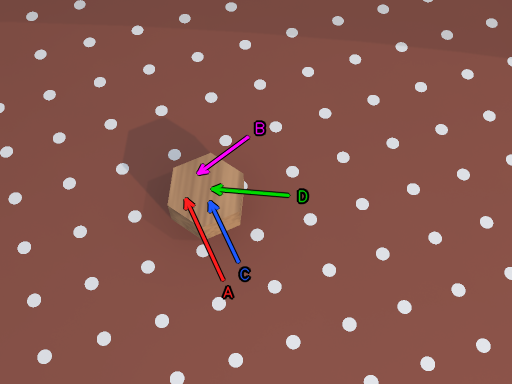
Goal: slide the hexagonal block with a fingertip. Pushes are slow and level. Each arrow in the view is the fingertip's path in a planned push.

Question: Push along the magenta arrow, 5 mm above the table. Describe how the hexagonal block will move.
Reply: It slides, and turns counterclockwise by about 40° (seen from above).
